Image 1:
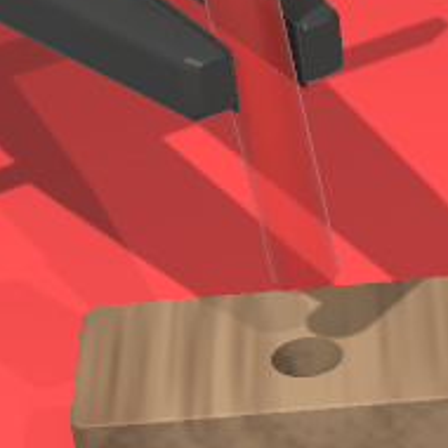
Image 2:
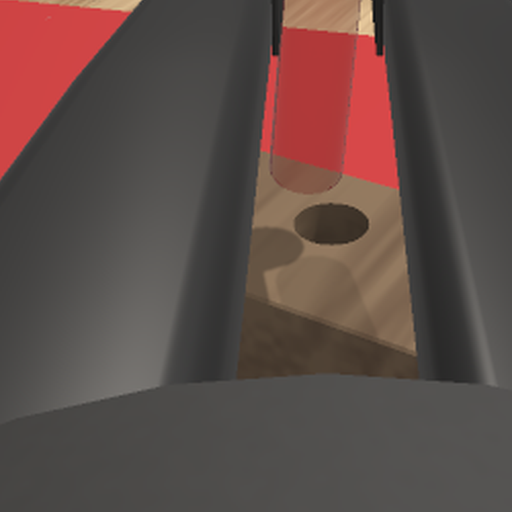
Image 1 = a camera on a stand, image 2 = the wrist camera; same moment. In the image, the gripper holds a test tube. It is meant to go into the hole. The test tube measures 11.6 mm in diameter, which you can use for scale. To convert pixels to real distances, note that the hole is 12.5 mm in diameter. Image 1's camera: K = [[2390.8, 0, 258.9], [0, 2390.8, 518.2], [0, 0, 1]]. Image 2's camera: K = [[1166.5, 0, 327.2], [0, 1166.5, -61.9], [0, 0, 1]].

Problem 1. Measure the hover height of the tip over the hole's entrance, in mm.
12.0 mm
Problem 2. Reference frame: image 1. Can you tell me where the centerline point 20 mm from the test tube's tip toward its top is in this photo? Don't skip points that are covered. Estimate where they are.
(283, 175)
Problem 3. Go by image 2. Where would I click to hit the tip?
(305, 174)
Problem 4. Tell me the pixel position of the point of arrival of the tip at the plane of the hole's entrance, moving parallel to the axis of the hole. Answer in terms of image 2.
(305, 240)
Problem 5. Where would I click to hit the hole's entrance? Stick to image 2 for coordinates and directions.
(331, 223)
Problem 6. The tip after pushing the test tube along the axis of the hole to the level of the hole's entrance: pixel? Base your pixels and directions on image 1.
(313, 336)
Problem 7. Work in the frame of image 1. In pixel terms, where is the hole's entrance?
(307, 357)
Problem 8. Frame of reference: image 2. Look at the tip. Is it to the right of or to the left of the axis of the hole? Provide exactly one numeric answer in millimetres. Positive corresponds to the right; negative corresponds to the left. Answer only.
-4.1
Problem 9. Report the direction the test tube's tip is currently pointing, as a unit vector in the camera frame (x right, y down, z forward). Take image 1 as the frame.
[0.21, 0.79, 0.58]
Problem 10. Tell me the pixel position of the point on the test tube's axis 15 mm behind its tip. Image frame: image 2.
(313, 91)
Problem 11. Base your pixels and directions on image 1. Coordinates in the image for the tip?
(307, 277)
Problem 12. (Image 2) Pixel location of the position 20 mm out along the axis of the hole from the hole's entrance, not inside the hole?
(331, 114)
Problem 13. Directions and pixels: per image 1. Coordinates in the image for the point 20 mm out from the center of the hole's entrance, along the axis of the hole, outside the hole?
(295, 257)
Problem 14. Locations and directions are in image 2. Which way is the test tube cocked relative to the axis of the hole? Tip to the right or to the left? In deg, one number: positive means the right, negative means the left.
-4.9
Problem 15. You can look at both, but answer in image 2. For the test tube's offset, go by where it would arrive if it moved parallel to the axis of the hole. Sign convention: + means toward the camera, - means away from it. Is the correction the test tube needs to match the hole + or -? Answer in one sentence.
The correction is -.
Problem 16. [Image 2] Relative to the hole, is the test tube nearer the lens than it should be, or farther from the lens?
Nearer
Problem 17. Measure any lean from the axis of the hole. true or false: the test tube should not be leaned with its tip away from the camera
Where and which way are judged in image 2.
true
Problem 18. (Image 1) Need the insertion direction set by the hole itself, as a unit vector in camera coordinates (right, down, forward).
[0.11, 0.79, 0.60]
